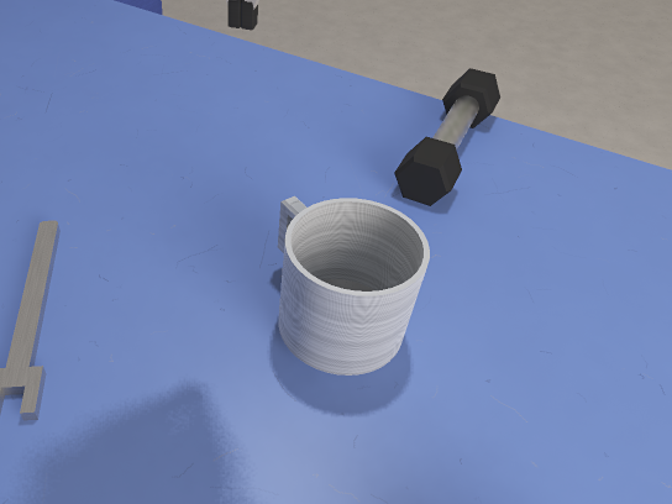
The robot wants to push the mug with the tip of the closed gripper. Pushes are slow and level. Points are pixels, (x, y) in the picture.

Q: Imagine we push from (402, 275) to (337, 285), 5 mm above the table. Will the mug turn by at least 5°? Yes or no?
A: Yes
